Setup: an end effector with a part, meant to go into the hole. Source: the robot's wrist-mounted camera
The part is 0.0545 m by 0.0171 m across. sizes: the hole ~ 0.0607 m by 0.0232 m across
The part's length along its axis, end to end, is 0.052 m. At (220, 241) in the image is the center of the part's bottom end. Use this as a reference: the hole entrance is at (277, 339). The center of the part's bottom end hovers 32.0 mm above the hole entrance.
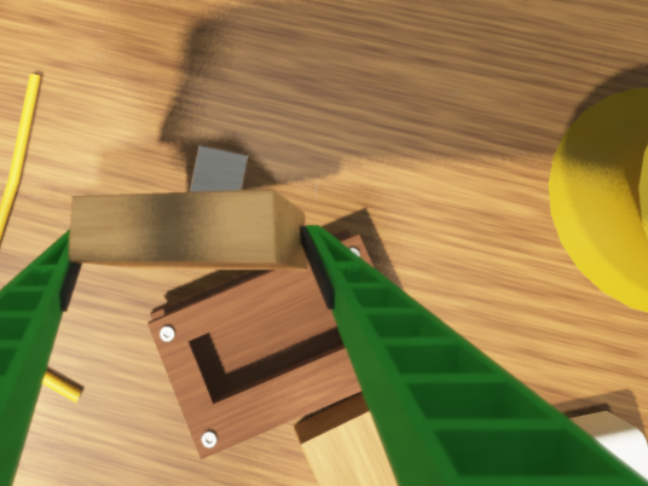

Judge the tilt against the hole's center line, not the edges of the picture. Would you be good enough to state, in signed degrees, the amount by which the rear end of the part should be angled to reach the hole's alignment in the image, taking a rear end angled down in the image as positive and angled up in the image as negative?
+9.7°

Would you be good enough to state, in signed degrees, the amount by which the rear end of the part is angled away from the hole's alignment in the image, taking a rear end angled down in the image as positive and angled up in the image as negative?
-9.7°

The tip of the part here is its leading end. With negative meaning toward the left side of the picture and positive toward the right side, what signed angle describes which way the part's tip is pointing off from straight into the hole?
+18.2°

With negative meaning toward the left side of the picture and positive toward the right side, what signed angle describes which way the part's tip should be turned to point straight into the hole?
-18.2°

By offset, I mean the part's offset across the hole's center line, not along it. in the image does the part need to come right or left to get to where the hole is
right

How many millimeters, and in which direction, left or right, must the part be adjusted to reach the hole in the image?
21.6 mm, right

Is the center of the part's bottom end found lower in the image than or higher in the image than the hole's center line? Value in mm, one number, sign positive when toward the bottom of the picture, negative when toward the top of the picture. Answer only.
-37.7

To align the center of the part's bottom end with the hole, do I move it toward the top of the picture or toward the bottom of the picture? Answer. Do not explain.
Down

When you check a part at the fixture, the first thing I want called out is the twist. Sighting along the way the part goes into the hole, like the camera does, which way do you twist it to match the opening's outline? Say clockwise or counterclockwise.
counterclockwise

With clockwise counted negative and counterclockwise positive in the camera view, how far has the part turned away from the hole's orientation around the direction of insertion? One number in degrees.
-21.6°

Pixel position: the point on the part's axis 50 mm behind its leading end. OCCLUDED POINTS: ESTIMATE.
(168, 227)

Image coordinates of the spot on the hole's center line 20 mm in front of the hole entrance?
(286, 355)

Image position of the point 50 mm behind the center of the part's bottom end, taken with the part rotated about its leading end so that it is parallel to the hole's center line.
(231, 263)

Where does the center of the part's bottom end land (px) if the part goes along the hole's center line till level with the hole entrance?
(216, 232)
